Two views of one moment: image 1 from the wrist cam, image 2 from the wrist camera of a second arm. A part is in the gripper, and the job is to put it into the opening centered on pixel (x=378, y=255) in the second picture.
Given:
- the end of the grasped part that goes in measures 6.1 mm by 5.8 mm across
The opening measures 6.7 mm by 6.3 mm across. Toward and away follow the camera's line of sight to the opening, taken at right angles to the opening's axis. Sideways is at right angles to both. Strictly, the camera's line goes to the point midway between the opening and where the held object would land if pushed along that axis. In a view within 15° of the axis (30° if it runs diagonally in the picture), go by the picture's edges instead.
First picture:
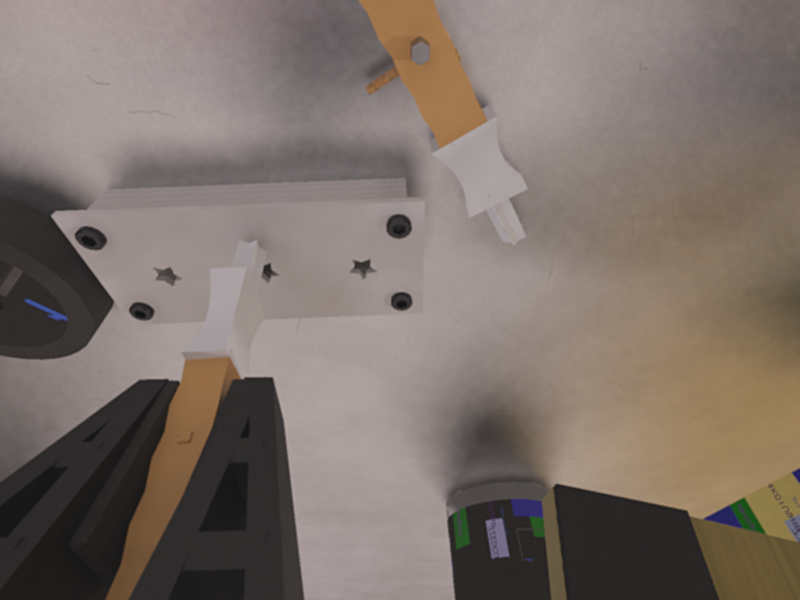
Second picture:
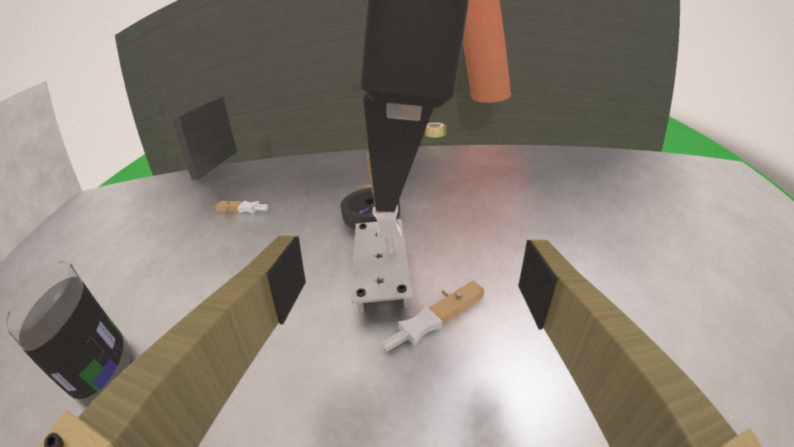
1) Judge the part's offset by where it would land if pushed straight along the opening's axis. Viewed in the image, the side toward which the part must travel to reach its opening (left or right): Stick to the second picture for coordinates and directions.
Left

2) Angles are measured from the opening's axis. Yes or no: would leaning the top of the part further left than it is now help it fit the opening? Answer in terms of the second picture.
no

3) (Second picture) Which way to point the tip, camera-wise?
Toward the camera.

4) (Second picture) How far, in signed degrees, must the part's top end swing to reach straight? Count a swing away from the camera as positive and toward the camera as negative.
+3.1°

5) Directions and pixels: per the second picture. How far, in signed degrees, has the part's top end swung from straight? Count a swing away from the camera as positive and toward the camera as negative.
-3.1°
